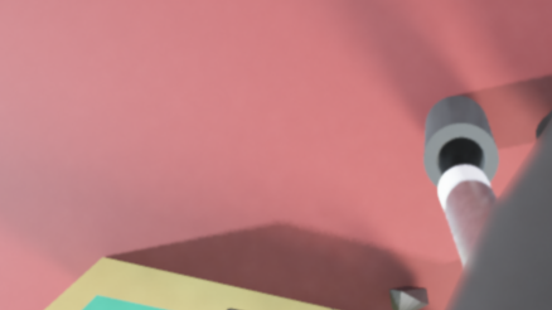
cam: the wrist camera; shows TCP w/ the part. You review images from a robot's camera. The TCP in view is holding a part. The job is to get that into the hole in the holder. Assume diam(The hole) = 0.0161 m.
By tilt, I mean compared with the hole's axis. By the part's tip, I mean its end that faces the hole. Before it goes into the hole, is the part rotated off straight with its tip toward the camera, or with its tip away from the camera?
It's rotated with its tip toward the camera.

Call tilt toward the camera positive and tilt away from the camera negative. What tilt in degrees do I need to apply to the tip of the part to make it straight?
-4.4°

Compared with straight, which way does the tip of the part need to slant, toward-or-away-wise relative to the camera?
Away from the camera

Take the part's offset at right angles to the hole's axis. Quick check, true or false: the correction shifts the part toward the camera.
False

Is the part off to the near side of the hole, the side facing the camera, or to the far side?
near

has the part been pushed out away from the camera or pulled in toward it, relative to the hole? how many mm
pulled in toward the camera, 2.6 mm

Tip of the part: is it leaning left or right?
Left.
